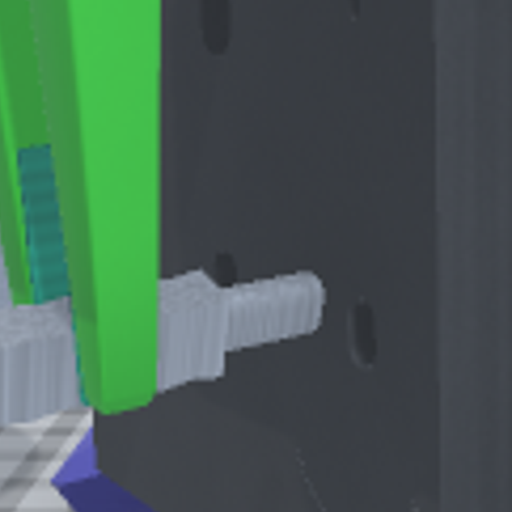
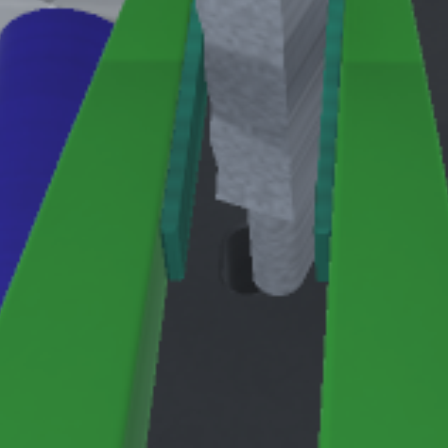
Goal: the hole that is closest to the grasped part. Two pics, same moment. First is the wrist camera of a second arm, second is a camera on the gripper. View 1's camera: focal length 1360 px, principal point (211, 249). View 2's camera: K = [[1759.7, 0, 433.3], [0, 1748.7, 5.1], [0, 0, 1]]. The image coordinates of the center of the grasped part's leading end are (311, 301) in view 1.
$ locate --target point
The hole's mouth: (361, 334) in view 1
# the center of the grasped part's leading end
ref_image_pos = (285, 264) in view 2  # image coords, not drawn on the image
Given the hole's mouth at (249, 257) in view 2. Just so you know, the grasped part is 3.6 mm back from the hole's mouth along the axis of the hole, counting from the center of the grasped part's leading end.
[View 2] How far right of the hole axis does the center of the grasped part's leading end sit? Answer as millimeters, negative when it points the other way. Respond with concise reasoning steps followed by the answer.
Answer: Tip at (285, 264), hole at (249, 257)
Gap along the axis ≈ 3.6 mm
Pushed straight in, it lands at (286, 292)
Its miss has a component of 35.3 px right
Scale that way ≈ 13.01 px/mm
Offset = 35.3 / 13.01 = 2.7 mm
Answer: 2.7
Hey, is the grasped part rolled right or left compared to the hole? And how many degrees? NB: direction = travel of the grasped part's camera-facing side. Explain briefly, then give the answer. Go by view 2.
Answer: Across its tip, its midline runs from (262, 257) to (308, 272)
Matched to the hole, that would run from (260, 264) to (310, 265)
So it's rolled about 20° left
Answer: left, 20°
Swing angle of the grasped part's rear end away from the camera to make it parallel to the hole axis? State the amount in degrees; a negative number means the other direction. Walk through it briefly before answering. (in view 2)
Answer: If it were straight, the grasped part would be seen about 35° from end-on
It's seen about 38° from end-on
Its rear end leans 38 - 35 = 3° away from the camera, so its tip points towards the camera
Answer: -3
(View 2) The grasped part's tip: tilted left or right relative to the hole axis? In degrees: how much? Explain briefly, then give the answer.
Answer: Tip at (285, 264)
20 mm back along its center line: (273, 82)
If it were straight, that would be at (279, 92)
The difference has a component of 5.1 px left
At about 14.97 px/mm, that's 5.1 / 14.97 = 0.3 mm
Its rear end leans asin(0.3 / 20) = 1° that way, so its tip points right
Answer: right, 1°
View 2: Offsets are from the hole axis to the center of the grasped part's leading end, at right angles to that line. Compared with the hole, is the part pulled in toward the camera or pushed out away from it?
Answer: Pulled in
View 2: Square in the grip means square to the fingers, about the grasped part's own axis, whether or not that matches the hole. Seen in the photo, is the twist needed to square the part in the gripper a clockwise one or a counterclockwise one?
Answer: It's a counterclockwise twist.
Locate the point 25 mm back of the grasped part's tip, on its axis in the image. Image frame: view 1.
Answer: (73, 352)
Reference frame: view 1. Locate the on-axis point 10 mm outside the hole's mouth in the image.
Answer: (271, 349)
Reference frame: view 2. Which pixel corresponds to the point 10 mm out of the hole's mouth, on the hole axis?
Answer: (244, 178)
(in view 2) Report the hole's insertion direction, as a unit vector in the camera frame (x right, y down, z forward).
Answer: [-0.04, 0.69, 0.72]
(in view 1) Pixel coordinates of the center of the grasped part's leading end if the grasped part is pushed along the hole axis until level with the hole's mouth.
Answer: (343, 296)
